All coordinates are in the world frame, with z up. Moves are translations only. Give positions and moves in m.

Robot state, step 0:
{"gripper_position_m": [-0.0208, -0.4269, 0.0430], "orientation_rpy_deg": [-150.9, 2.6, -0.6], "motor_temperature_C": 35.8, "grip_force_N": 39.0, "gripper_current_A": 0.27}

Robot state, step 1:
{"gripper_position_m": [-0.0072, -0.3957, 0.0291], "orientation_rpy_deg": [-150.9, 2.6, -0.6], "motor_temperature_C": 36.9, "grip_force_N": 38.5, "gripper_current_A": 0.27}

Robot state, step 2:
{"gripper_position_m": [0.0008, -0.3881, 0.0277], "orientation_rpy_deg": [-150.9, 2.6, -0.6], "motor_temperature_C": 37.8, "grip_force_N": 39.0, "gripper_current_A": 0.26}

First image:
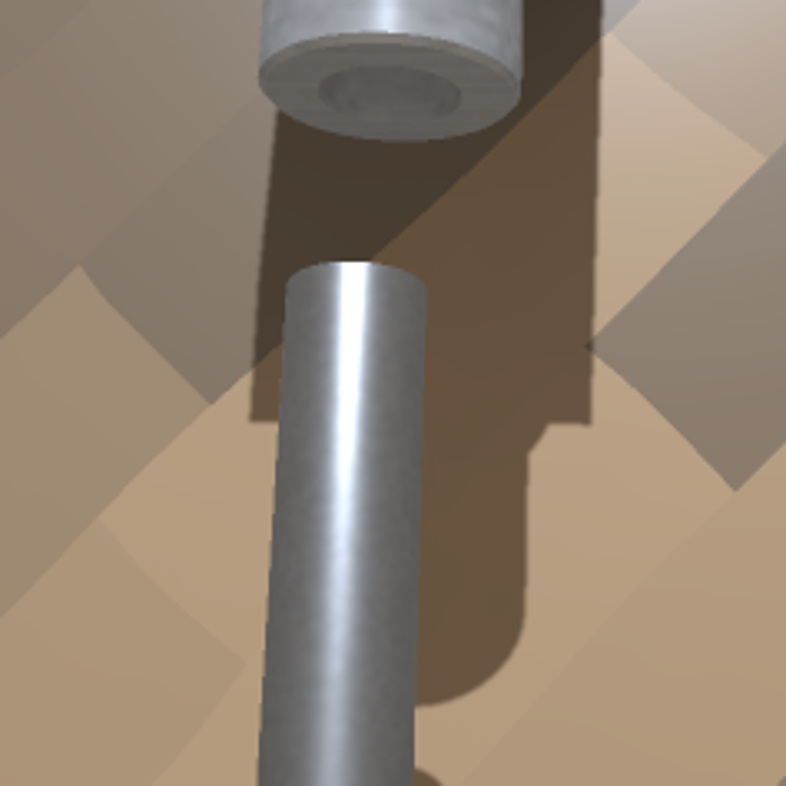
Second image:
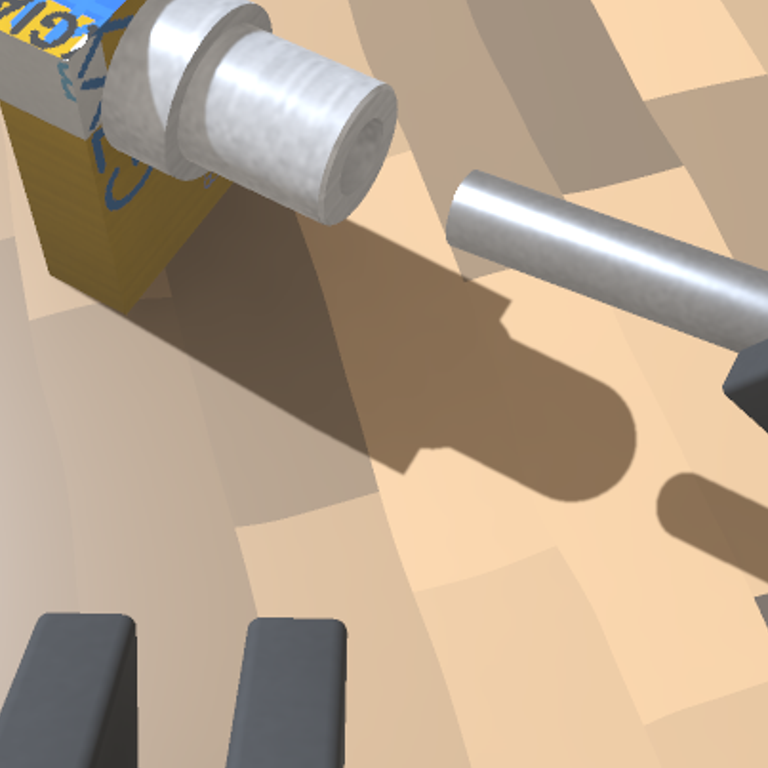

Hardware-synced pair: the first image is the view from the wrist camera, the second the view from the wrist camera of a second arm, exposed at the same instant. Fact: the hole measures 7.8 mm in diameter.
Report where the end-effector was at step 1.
[-0.0072, -0.3957, 0.0291]

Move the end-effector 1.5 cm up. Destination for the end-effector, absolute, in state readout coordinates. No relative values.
[0.0008, -0.3881, 0.0427]
